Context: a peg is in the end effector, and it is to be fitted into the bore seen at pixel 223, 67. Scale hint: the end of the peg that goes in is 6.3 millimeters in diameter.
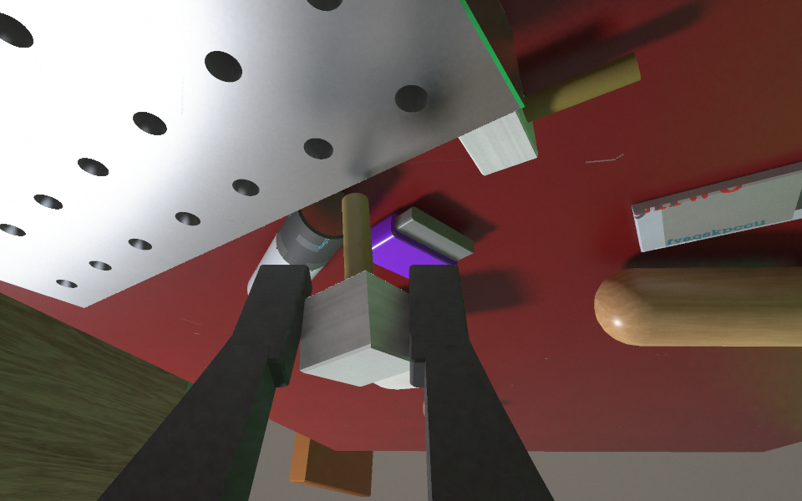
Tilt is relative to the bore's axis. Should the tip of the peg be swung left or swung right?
It should be swung right.
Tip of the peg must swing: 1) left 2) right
2
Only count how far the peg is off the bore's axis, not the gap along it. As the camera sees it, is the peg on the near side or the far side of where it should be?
the far side
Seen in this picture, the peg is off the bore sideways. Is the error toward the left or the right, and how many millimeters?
Toward the right, 31 mm
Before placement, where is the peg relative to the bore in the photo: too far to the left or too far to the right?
It's too far to the right.
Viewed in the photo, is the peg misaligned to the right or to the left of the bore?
Right
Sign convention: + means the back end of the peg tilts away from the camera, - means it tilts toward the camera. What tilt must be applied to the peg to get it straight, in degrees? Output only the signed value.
+3
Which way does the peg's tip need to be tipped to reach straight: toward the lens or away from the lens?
Toward the lens, by 3°.
